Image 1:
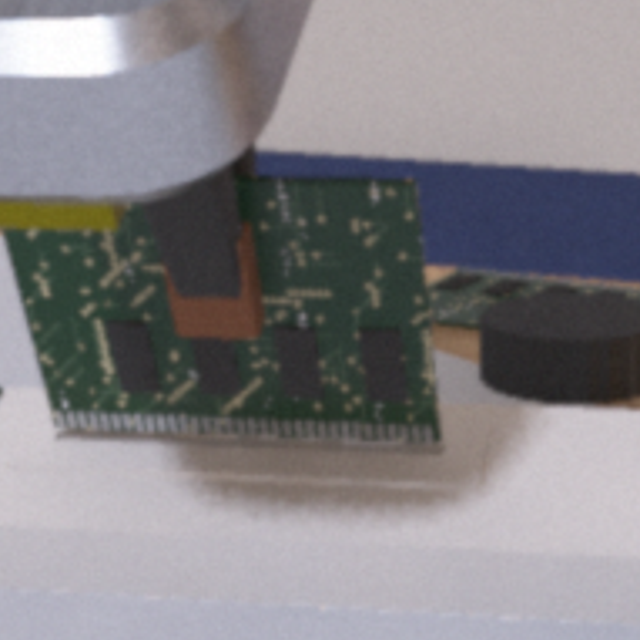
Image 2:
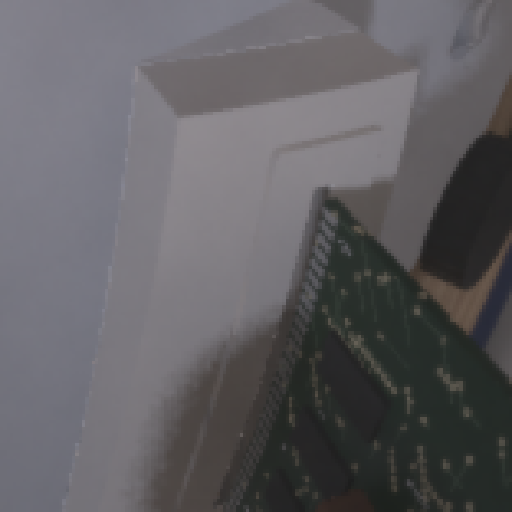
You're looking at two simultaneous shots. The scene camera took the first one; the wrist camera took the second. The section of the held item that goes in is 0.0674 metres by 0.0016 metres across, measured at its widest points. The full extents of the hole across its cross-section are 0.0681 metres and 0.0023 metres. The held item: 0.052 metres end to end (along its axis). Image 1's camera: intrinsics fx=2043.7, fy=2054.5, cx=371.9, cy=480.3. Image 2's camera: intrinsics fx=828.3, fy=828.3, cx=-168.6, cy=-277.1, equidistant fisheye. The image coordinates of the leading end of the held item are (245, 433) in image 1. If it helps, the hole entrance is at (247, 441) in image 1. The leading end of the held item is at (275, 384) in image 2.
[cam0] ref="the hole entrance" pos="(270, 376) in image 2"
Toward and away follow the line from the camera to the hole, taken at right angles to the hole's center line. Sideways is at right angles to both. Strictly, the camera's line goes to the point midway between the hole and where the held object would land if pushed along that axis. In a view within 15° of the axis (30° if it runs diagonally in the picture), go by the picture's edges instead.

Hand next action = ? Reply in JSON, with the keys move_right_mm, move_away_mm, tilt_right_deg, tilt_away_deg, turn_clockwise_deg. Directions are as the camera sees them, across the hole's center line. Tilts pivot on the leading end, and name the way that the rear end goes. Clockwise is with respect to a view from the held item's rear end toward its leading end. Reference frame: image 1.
{"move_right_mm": 0.0, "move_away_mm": 0.0, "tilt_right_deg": 0, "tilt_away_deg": 0, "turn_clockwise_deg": 0}

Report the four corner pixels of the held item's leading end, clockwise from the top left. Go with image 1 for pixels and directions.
(64, 422), (434, 437), (433, 444), (62, 429)

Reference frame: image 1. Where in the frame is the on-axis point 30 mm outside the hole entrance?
(221, 303)

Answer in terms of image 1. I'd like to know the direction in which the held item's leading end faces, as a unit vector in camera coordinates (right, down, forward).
[0.10, 0.72, 0.68]

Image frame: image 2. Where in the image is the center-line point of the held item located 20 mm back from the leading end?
(332, 478)

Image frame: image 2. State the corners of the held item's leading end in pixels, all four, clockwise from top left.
(322, 207), (332, 204), (230, 507), (221, 510)

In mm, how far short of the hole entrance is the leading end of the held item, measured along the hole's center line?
1.9 mm

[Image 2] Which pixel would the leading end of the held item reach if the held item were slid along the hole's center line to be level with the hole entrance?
(270, 376)

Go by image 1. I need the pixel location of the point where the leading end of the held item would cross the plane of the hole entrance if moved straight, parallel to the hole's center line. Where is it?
(247, 441)
